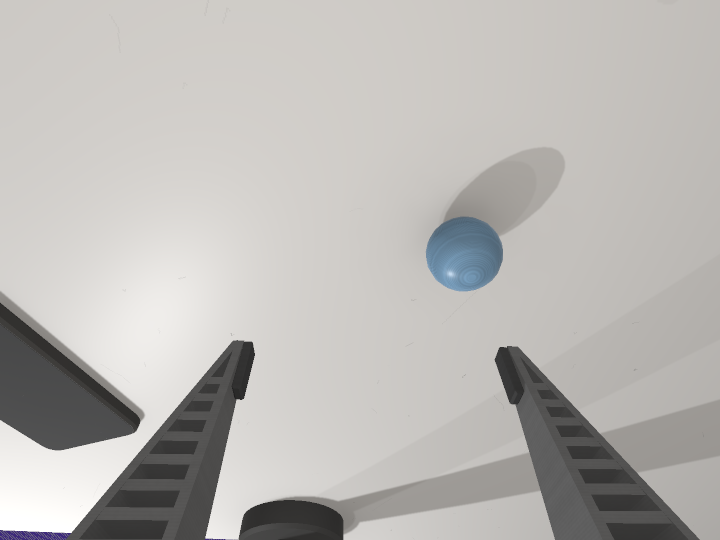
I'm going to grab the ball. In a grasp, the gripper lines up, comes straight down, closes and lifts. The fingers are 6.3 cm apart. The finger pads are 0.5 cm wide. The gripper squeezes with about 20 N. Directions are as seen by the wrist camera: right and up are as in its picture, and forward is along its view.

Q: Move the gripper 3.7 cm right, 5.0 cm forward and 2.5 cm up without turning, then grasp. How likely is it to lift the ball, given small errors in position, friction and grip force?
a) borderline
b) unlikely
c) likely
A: a

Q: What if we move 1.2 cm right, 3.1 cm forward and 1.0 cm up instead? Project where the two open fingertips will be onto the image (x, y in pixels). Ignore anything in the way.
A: (313, 299) and (499, 303)

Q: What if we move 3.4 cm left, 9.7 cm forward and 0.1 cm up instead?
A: (237, 307) and (364, 310)

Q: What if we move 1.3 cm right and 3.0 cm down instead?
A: (304, 463) and (545, 466)

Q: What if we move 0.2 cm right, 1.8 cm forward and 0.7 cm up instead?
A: (277, 311) and (484, 316)
